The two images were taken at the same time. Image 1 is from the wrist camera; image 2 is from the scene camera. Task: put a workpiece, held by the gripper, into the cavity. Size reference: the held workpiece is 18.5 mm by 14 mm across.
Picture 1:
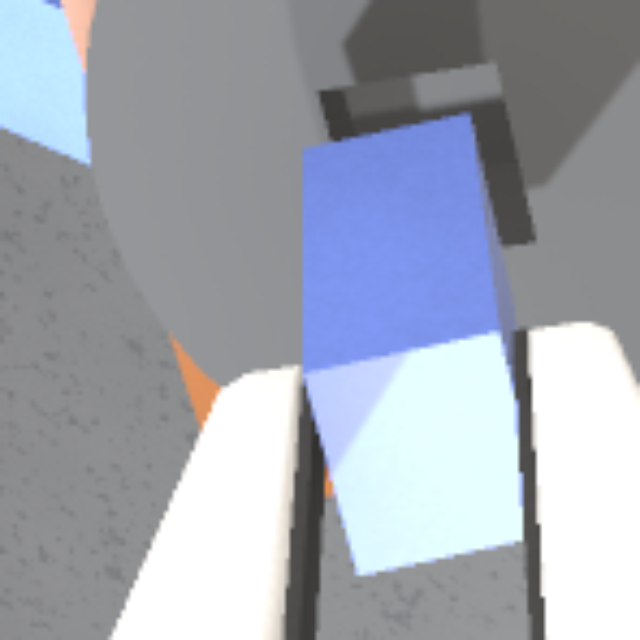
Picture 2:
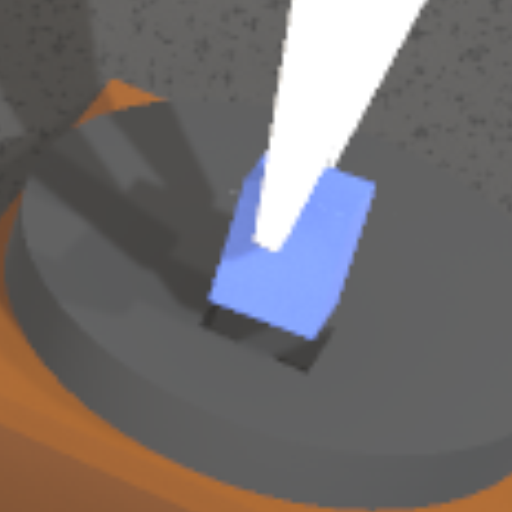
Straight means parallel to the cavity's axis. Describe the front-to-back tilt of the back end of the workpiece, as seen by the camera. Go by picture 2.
Leaning away from the camera
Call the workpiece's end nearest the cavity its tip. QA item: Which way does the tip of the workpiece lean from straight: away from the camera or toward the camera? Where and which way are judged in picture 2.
The tip leans 5° toward the camera.
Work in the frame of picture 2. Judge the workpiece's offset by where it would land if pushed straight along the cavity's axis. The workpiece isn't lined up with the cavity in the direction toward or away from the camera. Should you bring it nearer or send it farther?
Farther
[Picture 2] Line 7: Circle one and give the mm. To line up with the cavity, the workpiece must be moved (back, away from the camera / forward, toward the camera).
Back, away from the camera, 2 mm
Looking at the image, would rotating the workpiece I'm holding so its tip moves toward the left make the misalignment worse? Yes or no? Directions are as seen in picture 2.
No
